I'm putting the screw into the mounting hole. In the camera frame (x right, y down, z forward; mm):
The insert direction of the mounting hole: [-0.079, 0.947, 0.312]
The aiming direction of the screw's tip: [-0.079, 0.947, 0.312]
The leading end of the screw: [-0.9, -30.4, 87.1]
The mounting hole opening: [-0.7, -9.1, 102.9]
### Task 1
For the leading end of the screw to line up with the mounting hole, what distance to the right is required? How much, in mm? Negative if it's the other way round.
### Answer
2.1

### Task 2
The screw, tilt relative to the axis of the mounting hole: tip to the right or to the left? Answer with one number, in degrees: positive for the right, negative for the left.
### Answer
0.0

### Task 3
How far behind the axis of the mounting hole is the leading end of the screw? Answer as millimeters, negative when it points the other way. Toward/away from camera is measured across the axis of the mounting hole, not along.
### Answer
-8.3
